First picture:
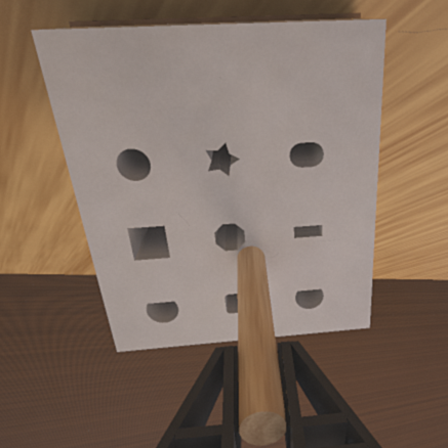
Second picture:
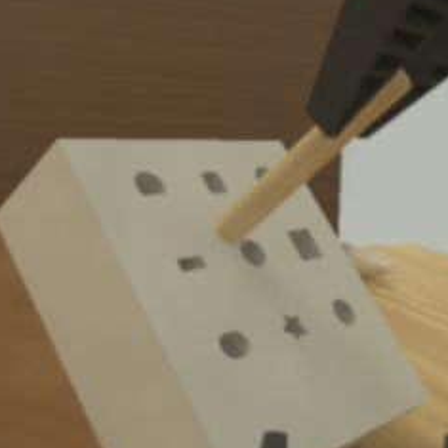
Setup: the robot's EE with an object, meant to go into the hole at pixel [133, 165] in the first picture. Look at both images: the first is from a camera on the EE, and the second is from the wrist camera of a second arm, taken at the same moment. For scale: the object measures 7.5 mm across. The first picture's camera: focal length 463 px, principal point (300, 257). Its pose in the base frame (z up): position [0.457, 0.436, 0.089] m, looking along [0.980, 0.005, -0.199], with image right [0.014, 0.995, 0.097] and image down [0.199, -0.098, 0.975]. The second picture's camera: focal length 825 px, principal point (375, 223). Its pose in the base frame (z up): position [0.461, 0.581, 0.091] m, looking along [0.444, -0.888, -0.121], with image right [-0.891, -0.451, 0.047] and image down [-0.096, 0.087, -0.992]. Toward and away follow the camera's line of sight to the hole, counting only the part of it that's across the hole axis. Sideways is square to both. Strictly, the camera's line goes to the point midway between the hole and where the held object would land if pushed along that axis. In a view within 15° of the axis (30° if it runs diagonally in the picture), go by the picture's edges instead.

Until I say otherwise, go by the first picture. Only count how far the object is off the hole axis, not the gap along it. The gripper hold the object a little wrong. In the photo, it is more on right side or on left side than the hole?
Right side
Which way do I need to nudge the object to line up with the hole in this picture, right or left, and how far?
Left, 32.6 mm
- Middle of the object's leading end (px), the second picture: (227, 231)
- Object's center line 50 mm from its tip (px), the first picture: (260, 391)
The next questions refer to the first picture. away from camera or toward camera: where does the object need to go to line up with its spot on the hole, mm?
toward camera, 18.1 mm
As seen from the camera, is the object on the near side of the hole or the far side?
far
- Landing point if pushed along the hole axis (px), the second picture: (226, 231)
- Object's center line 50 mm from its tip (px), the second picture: (370, 99)
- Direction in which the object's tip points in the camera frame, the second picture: [-0.68, 0.55, 0.48]
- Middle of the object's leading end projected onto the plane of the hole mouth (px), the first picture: (251, 258)
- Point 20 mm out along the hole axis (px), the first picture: (113, 193)
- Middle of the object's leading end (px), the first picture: (251, 258)
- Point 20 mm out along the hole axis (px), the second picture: (398, 271)
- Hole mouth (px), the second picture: (344, 312)
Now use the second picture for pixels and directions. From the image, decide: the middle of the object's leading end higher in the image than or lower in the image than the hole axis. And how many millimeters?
Higher, 33.6 mm
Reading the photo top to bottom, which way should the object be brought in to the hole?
Toward the bottom
